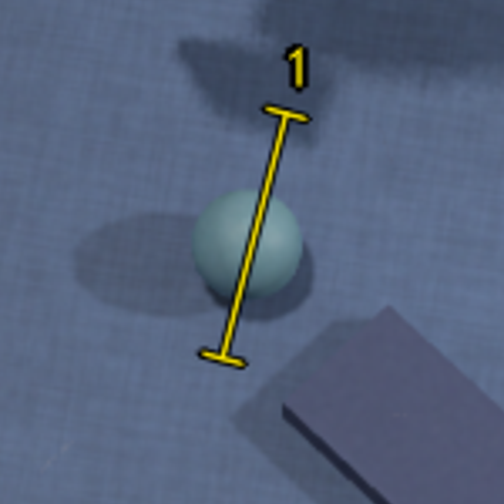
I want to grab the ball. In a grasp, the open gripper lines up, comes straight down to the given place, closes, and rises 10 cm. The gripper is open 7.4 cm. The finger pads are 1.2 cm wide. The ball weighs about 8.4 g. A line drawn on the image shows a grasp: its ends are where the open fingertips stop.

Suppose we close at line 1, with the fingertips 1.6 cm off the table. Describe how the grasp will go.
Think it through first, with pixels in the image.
Open fingertips: [222, 358] and [286, 113]
Way in: clear.
The fingers overlap it by 1.4 cm from their tips.
Width at the pads: 2.8 cm
Once gripped, the pads press on it about 10° from head-on.
Weight: about 8.4 g
Center of mass: [246, 245], 0.2 cm horizontally from the middle of where it's gripped
The pads can hold that.
Answer: It's held firmly, and lifts cleanly.
